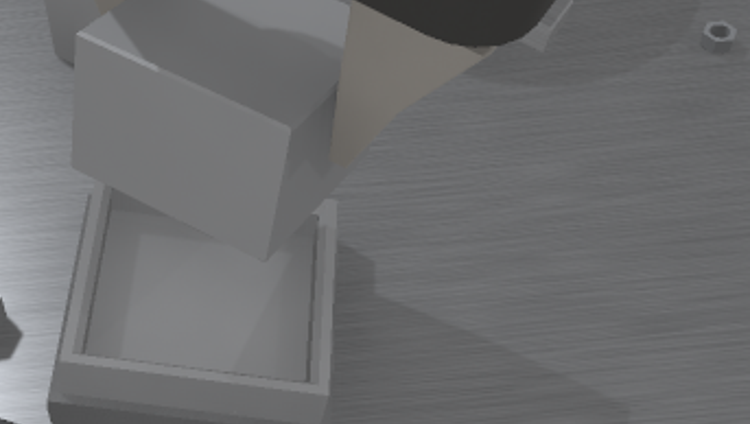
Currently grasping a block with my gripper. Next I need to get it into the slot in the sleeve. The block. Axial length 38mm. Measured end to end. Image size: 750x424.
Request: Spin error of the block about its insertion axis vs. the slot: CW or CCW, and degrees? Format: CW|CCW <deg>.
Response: CW 27
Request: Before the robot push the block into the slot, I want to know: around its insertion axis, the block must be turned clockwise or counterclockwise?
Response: Counterclockwise
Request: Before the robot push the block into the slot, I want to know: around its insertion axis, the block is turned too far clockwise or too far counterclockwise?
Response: Too far clockwise
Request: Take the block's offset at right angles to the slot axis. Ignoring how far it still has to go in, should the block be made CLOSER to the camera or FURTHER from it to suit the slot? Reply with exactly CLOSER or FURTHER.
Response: CLOSER
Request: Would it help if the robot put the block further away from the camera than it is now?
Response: No
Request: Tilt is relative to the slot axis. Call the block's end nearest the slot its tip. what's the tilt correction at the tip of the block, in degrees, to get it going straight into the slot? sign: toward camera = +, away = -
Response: -8°
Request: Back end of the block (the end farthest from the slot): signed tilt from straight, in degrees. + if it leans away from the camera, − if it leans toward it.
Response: 8°
